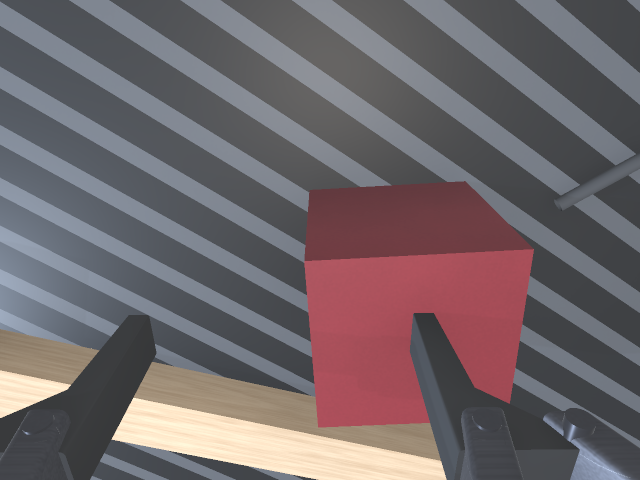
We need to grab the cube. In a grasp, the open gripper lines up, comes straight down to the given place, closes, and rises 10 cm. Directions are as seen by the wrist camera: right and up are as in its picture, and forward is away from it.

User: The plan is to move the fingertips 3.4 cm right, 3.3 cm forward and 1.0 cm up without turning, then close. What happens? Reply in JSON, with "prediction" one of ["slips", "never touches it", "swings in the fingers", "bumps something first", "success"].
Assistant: {"prediction": "success"}
